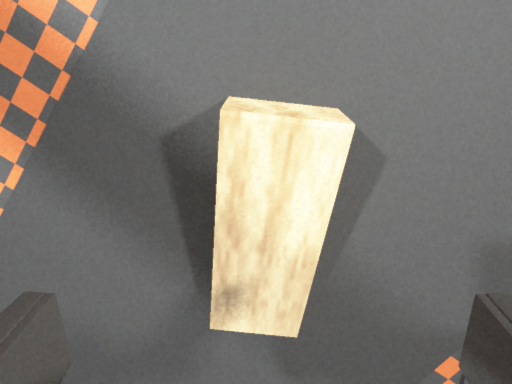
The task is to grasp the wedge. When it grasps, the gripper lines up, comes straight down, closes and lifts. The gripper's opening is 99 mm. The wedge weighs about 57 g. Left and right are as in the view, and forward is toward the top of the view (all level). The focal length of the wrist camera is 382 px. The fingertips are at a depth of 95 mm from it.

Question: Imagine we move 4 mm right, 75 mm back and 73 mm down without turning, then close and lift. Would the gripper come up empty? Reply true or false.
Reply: true

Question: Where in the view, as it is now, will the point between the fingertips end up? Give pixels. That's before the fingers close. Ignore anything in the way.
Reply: (270, 347)

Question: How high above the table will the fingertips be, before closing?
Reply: 11 mm

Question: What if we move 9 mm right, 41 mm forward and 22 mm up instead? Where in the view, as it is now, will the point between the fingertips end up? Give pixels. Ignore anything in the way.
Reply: (324, 217)

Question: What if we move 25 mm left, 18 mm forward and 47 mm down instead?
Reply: (191, 193)

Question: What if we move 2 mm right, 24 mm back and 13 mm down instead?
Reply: (269, 362)

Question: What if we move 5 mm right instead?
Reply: (283, 330)
